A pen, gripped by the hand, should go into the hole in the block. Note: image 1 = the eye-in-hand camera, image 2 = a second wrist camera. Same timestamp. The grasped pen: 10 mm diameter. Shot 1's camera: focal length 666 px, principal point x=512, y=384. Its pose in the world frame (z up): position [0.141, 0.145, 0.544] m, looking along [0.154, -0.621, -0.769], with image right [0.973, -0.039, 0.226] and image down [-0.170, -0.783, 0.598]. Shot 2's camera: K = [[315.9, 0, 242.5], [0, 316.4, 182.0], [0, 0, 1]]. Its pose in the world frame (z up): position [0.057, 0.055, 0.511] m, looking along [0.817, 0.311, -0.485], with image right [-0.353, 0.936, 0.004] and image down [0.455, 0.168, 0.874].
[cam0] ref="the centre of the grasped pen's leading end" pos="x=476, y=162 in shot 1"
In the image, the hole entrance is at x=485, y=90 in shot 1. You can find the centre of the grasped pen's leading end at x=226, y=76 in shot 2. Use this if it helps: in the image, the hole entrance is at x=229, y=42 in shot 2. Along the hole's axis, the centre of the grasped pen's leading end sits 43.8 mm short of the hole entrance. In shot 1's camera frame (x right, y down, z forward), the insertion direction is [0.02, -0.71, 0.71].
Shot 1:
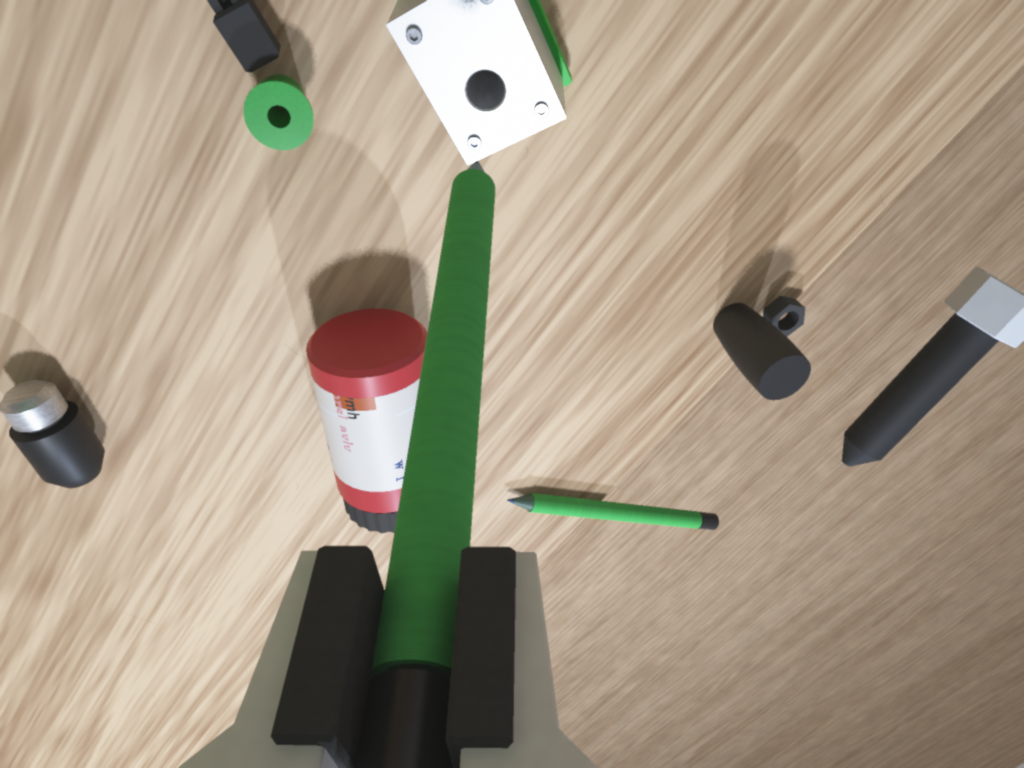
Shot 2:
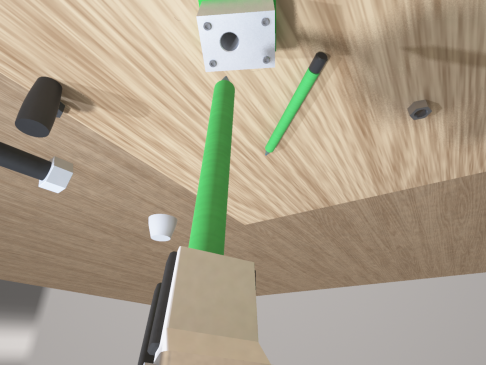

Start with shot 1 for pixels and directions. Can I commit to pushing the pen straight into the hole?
Yes. It's lined up and straight, so guide it straight in.
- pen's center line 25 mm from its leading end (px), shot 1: x=470, y=217
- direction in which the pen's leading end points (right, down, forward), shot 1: [0.02, -0.71, 0.71]
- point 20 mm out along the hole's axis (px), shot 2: x=227, y=56
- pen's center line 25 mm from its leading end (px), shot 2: x=223, y=103
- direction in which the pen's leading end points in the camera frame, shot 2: [0.02, -0.71, 0.70]
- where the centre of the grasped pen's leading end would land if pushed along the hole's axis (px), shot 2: x=230, y=42
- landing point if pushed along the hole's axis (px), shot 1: x=485, y=90
